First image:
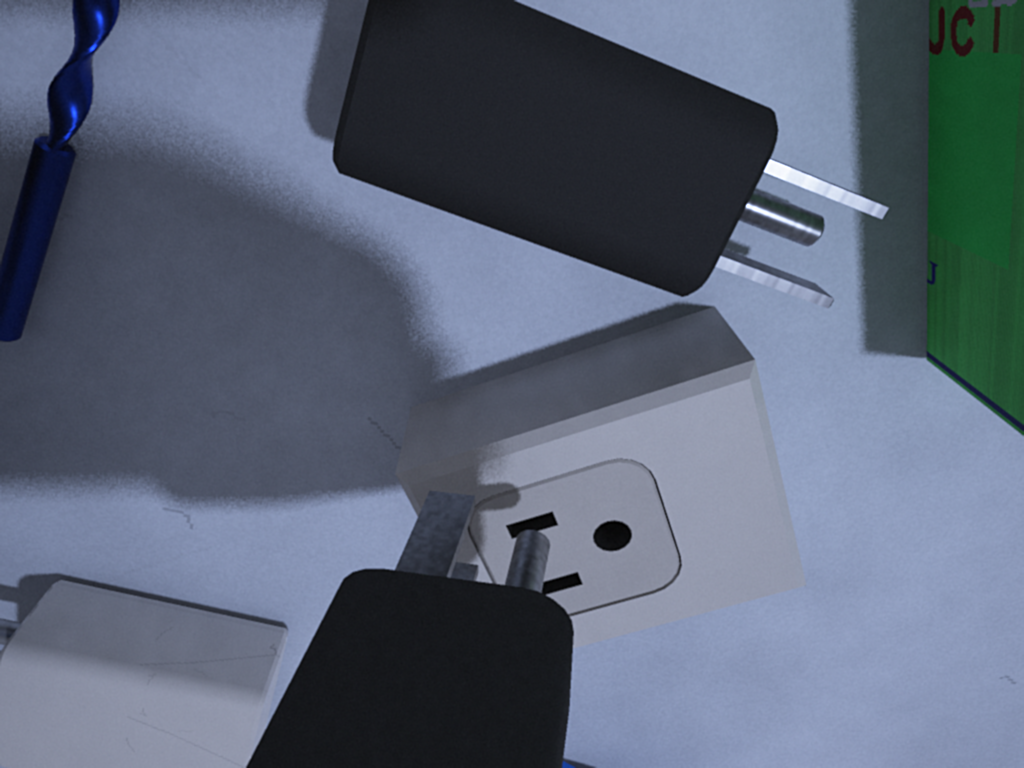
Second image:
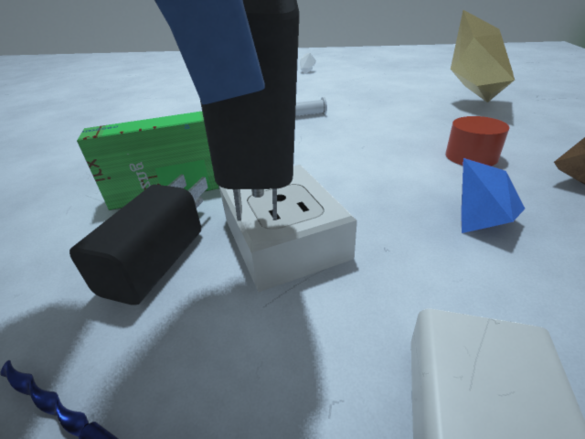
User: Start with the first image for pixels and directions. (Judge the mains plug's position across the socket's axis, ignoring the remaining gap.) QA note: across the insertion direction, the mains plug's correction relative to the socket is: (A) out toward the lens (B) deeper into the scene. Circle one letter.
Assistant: B
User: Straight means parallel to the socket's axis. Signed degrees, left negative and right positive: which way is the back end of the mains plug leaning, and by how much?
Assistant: -12°
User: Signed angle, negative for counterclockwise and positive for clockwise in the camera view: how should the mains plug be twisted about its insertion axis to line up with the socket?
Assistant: -20°
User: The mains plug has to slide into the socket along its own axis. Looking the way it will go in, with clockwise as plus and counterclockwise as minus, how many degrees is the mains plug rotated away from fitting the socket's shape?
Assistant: +20°
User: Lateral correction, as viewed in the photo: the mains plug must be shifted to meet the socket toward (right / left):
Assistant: Right
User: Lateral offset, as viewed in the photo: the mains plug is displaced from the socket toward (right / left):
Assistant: Left
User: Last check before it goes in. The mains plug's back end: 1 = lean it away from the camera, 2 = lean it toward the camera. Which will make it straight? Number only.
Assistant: 2
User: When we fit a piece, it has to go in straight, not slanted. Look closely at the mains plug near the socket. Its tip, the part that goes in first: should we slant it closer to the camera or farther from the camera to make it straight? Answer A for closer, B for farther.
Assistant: B
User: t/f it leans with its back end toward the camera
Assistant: false
